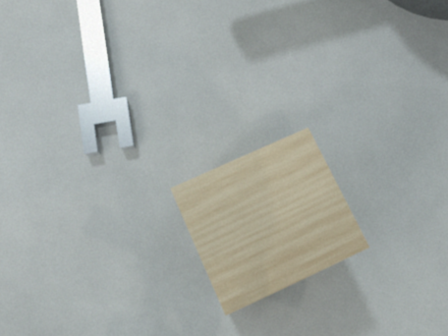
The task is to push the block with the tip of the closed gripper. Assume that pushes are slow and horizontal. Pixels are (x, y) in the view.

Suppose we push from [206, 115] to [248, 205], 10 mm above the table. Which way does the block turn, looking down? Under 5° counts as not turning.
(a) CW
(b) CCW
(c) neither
c
